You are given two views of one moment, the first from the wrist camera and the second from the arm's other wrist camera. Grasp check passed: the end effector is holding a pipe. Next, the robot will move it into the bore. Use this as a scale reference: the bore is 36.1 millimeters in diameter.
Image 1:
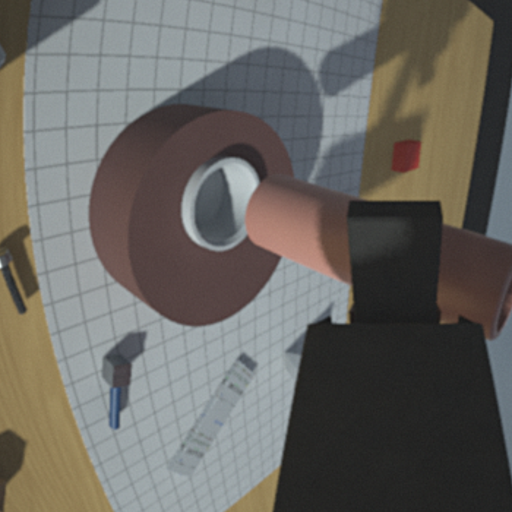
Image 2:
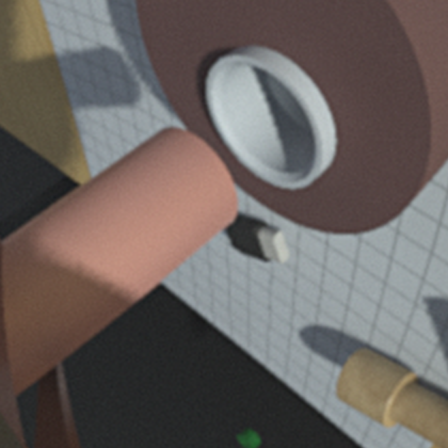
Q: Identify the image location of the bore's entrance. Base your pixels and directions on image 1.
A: (227, 205)

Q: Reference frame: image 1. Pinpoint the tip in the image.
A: (272, 210)

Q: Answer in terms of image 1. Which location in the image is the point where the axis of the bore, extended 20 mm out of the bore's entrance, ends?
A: (257, 215)

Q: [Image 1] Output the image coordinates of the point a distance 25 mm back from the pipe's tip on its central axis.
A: (317, 227)

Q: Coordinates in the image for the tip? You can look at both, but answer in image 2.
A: (193, 177)

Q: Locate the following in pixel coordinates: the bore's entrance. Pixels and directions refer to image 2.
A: (261, 124)

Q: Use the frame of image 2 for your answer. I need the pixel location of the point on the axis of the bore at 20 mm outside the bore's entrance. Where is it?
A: (216, 159)

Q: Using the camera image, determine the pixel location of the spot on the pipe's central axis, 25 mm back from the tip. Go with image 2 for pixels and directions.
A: (128, 227)

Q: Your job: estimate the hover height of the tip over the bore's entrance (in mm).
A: 26.7

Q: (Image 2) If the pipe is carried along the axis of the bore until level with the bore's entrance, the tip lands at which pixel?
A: (255, 129)

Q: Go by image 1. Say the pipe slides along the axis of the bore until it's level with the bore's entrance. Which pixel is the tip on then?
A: (232, 197)

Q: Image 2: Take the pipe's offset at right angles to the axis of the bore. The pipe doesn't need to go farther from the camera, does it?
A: No, it doesn't.

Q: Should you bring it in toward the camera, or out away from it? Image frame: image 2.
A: In toward the camera

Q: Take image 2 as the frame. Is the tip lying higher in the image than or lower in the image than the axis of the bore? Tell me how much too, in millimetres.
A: 0.0 mm

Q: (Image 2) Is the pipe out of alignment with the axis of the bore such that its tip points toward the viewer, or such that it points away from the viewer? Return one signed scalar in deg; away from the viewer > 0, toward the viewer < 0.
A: 2

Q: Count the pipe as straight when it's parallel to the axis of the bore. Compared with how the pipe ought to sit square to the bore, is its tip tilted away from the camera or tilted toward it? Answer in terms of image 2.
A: Away from the camera

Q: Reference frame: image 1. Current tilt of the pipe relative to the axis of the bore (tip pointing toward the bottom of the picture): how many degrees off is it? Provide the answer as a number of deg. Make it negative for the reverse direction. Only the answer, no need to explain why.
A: -2

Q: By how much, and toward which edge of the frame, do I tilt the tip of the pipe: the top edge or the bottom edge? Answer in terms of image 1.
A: 2° toward the bottom edge
